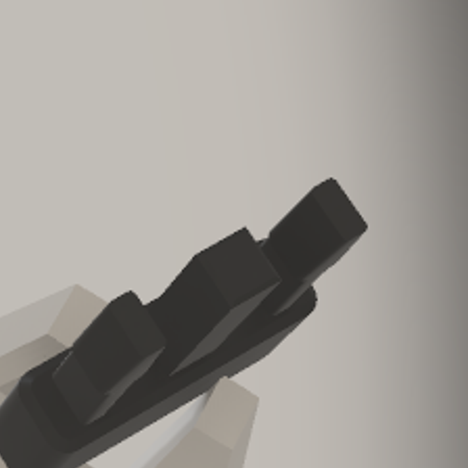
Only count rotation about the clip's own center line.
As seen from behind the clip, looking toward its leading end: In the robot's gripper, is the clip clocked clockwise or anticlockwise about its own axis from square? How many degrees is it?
Anticlockwise, 28°
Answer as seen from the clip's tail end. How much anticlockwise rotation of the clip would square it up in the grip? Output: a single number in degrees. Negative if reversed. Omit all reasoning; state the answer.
-28
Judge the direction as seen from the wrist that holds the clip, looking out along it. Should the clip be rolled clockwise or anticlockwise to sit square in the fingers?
Clockwise
